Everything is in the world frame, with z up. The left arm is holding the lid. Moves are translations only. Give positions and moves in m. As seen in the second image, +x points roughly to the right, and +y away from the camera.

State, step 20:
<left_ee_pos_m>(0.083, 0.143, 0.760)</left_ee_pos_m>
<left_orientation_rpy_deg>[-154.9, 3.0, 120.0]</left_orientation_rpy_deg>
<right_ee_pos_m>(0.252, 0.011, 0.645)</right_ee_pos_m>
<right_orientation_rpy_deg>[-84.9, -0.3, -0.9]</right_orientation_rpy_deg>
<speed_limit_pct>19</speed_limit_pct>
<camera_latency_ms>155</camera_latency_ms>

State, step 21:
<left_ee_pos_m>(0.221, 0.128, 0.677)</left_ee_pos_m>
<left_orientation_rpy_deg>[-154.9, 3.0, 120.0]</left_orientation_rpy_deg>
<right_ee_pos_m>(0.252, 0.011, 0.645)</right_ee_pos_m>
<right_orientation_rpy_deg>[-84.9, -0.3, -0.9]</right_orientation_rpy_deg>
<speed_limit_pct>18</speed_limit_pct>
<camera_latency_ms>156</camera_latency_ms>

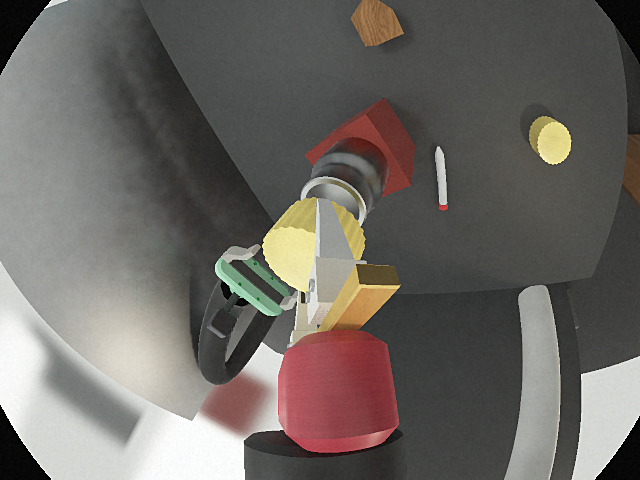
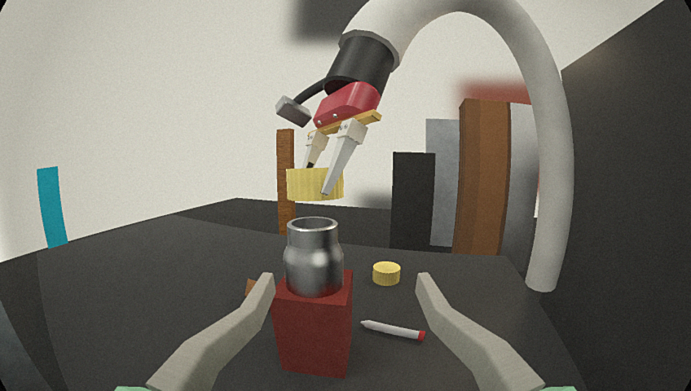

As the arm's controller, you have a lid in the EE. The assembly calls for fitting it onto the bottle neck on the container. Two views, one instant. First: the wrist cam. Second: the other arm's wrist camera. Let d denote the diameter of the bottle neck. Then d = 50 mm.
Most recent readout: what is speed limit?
18%

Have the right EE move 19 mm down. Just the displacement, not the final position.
(0.000, 0.000, -0.019)

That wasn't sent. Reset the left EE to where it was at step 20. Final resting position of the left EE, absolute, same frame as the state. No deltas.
(0.083, 0.143, 0.760)
